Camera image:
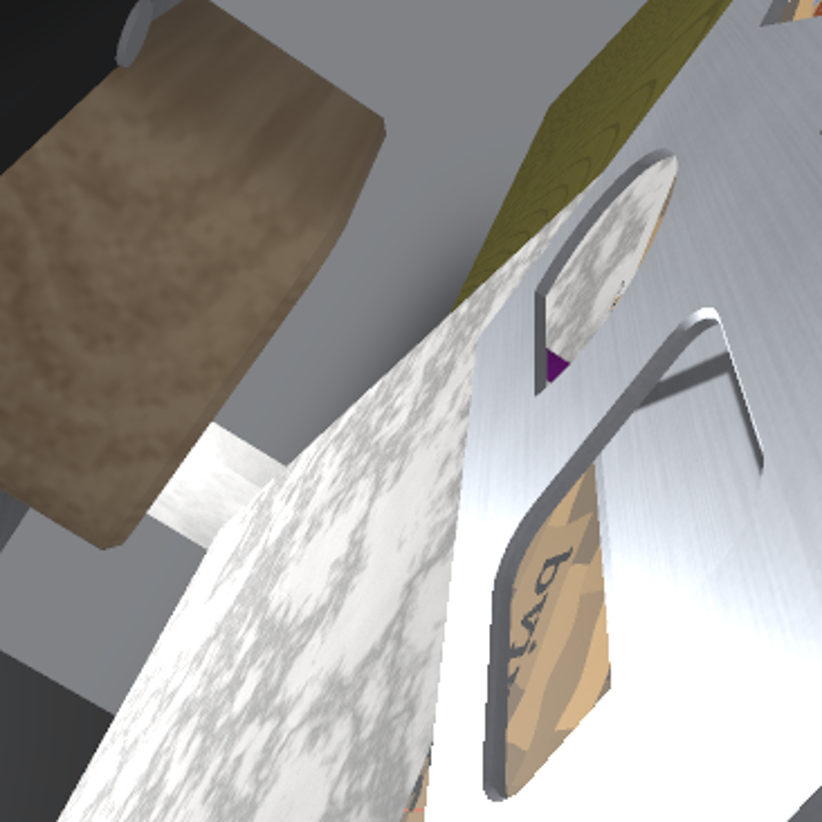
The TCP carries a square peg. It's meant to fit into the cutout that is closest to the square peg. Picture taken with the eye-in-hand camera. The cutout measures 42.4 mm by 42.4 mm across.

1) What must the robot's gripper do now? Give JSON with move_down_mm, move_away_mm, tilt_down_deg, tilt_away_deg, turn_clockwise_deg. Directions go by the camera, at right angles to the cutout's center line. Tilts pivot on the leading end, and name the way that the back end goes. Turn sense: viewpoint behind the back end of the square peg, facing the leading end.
{"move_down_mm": -0.6, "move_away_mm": -0.4, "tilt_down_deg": 1, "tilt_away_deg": 0, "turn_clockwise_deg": 0}
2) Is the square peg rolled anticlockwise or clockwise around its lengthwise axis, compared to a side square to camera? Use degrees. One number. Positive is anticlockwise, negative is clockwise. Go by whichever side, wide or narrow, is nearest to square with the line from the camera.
-27
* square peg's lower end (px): [265, 321]
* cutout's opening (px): [607, 529]
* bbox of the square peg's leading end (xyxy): [108, 123, 391, 566]
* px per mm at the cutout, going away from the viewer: 3.6
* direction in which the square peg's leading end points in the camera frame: [0.82, 0.56, 0.13]
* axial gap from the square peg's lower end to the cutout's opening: 41.4 mm
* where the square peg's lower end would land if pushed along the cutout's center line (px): [603, 533]
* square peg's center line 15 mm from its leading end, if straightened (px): [135, 239]
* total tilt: 1°
